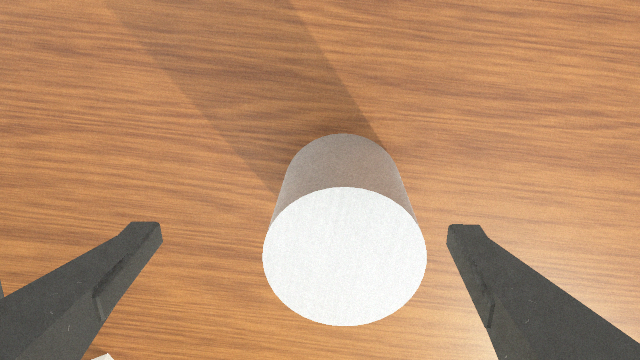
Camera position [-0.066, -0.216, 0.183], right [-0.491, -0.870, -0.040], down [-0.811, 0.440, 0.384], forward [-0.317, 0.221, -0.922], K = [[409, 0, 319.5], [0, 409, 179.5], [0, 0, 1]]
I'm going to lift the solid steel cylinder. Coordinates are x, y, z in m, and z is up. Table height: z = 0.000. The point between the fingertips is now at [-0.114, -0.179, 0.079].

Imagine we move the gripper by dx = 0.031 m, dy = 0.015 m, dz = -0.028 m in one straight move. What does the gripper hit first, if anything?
Nothing

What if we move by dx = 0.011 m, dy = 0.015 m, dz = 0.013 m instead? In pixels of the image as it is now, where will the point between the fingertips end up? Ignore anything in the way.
[227, 251]

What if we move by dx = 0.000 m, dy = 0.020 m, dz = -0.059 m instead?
[274, 184]
